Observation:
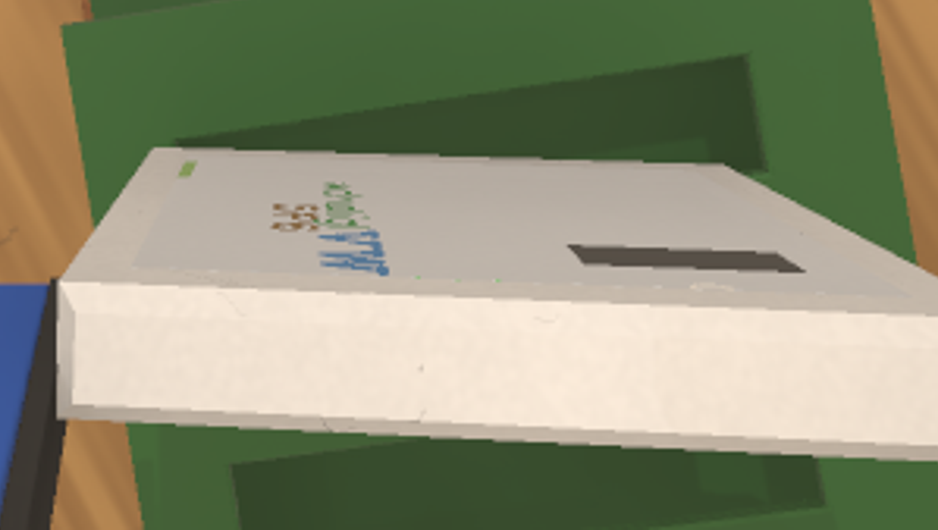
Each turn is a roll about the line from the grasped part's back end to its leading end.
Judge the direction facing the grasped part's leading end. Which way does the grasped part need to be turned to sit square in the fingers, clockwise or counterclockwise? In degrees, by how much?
clockwise, 1°
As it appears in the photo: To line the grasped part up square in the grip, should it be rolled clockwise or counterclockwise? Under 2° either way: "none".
none
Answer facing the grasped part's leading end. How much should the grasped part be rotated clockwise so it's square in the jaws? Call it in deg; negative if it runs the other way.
1
